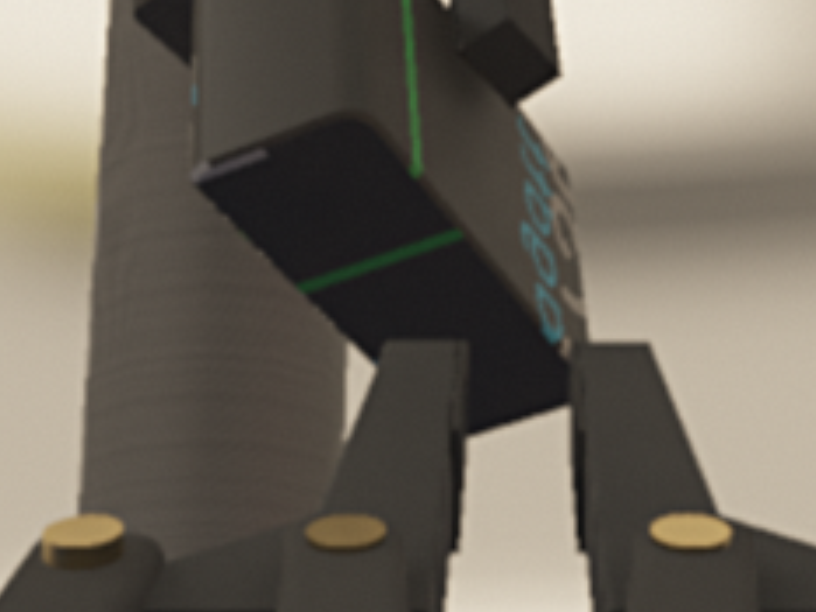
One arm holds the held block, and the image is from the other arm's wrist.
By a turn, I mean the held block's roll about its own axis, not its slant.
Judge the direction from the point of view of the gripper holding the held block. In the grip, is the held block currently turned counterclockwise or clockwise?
counterclockwise
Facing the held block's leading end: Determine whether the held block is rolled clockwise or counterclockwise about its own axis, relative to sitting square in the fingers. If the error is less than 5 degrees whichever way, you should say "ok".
clockwise
